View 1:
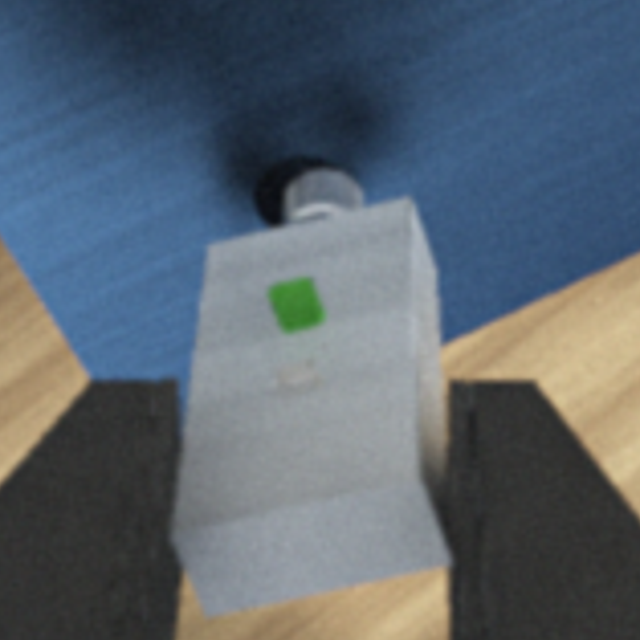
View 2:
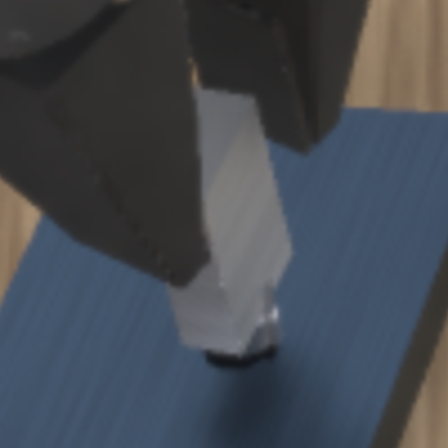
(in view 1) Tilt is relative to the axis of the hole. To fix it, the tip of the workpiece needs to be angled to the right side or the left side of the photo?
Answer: It needs to be angled to the left side.
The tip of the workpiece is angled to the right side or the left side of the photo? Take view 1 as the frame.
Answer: It is angled to the right side.
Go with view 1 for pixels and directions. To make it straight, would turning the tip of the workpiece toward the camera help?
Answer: No
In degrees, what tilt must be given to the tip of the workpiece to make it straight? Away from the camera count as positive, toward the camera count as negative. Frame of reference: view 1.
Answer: +3°
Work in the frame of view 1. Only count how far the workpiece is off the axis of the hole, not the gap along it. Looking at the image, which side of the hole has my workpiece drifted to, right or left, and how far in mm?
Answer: Right, 1.5 mm
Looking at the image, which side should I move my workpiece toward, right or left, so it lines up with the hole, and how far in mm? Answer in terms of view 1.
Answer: Left, 1.5 mm
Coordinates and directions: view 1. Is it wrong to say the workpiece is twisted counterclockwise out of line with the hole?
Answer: Yes
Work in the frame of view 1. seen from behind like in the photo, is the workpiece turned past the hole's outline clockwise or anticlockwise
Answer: clockwise
